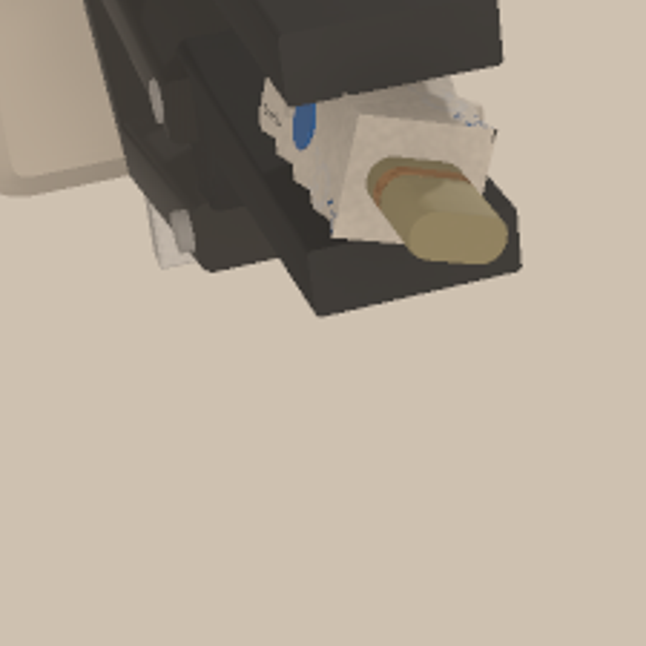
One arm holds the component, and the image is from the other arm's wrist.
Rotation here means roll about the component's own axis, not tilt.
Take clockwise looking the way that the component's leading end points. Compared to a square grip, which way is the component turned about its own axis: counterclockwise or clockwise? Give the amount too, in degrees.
18.8 deg counterclockwise
